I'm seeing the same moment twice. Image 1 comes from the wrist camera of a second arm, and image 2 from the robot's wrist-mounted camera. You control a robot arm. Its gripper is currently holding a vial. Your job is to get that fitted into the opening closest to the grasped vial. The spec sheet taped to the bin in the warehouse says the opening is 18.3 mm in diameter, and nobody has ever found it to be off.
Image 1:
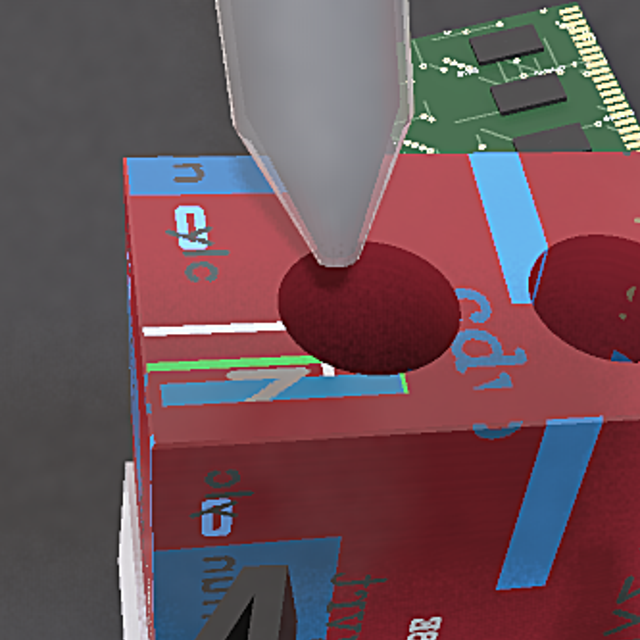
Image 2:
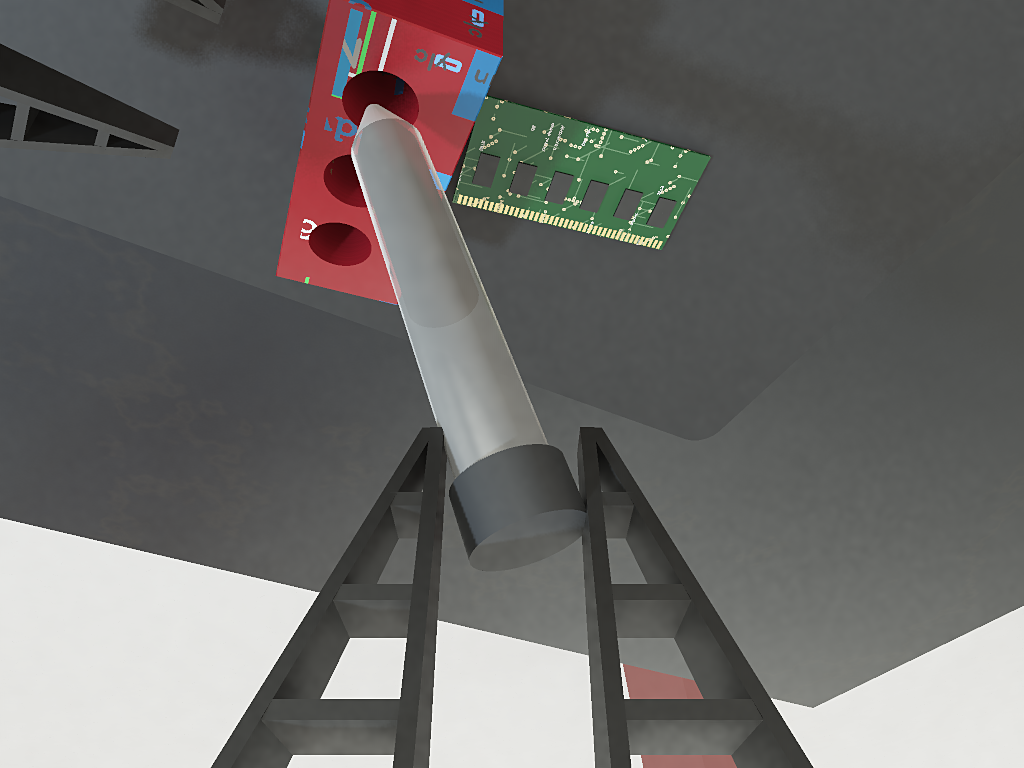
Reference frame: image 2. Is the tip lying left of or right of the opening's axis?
Left
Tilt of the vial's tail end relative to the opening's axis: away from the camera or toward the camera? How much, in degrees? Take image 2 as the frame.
Toward, 6 deg
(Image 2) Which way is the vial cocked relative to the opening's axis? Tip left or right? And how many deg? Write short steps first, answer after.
Tip at (373, 111)
50 mm back along its center line: (430, 265)
If it were straight, that would be at (346, 278)
The difference has a component of 80.2 px right
At about 5.34 px/mm, that's 80.2 / 5.34 = 15.0 mm
Its tail end leans asin(15.0 / 50) = 17° that way, so its tip points left
=> Left, 17 deg
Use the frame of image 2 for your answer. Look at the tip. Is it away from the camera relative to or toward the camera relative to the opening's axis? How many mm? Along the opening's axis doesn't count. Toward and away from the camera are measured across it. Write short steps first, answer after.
Image 2: tip at (373, 111), opening at (380, 104)
Image 1: tip at (338, 256), opening at (370, 306)
Let g be the gap along the axis, d the offset away from image 2's camera, and s the offset to the right in image 2
s ≈ -1.3 mm
In image 2 it looks 1.8 mm out along the axis: 0.6 g + 0.8 d = 1.8
In image 1 it looks -3.6 mm across the axis (right is positive): 0.94 d - 0.35 s = -3.6
Solving: g = 8.8 mm, d = -4.3 mm
=> Toward, 4.3 mm
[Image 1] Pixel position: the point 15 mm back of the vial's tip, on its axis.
(323, 105)
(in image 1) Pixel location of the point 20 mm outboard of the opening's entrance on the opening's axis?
(393, 150)
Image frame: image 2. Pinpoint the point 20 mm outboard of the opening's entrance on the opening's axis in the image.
(371, 160)
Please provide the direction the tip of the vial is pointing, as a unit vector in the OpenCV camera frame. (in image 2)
[-0.32, -0.78, 0.53]
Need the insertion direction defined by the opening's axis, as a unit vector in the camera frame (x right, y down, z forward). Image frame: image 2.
[0.00, -0.83, 0.55]
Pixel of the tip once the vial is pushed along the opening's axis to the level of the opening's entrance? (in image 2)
(377, 88)
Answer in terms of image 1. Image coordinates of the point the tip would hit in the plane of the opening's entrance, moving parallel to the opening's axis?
(330, 320)
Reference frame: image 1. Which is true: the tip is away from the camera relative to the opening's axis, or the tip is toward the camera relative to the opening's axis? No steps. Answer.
Toward
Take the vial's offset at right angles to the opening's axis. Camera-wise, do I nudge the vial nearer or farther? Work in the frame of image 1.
farther
